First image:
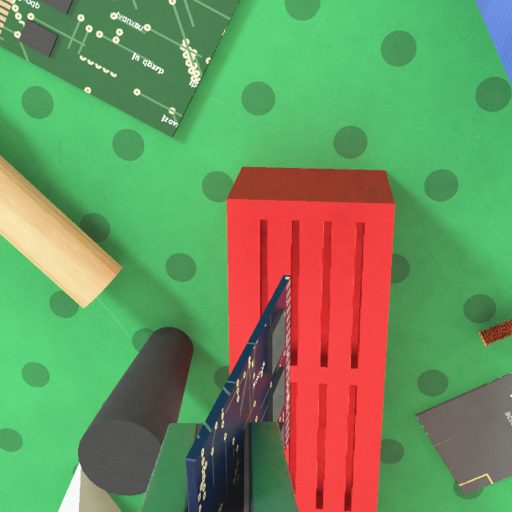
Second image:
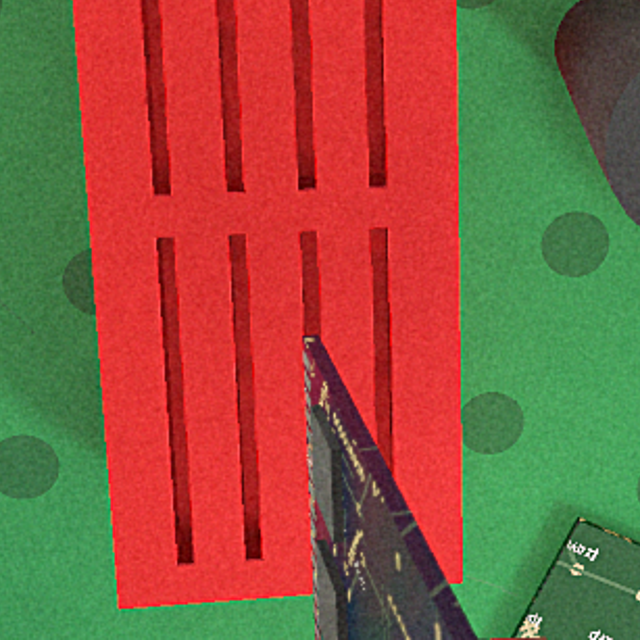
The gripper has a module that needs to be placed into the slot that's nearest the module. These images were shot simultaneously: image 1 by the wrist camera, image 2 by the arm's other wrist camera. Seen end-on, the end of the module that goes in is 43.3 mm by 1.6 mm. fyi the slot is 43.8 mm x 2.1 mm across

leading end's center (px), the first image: (286, 360)
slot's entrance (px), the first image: (294, 296)
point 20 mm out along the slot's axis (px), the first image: (290, 331)
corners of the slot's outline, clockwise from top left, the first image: (291, 220), (299, 221), (297, 366), (289, 366)
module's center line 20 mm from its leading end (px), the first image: (264, 413)
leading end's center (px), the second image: (318, 531)
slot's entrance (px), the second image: (314, 398)
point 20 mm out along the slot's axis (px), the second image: (316, 471)
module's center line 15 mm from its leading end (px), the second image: (345, 601)
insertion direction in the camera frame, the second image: [-0.14, -0.25, 0.96]
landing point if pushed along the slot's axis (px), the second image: (315, 397)
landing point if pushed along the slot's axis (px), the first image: (294, 296)

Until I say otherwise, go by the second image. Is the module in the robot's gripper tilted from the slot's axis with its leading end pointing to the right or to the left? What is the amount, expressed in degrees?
9° left

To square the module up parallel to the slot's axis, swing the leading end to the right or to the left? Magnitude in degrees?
9° right

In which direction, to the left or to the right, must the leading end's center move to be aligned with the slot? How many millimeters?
0.0 mm

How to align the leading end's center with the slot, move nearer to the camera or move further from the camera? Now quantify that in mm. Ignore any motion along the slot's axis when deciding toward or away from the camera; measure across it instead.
0.0 mm

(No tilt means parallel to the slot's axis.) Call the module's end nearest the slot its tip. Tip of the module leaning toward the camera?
No

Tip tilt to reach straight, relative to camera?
2° toward the camera.
